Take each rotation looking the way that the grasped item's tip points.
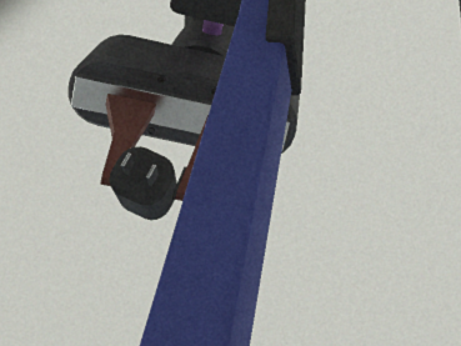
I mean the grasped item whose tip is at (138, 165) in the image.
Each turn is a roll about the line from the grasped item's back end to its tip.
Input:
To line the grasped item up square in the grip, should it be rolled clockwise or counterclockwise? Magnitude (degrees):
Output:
13° clockwise
